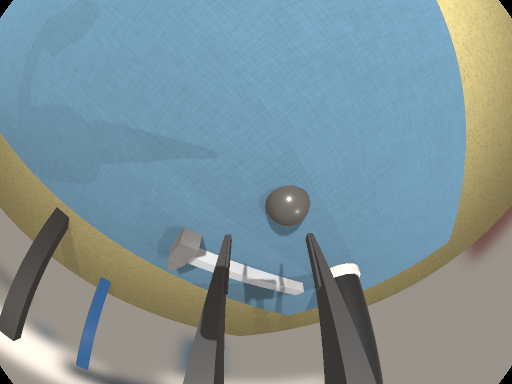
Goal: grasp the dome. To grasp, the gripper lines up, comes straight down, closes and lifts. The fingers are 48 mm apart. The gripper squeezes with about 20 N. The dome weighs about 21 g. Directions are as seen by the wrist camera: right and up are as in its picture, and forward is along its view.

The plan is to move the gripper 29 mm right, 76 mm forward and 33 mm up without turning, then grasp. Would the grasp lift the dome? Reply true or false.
false
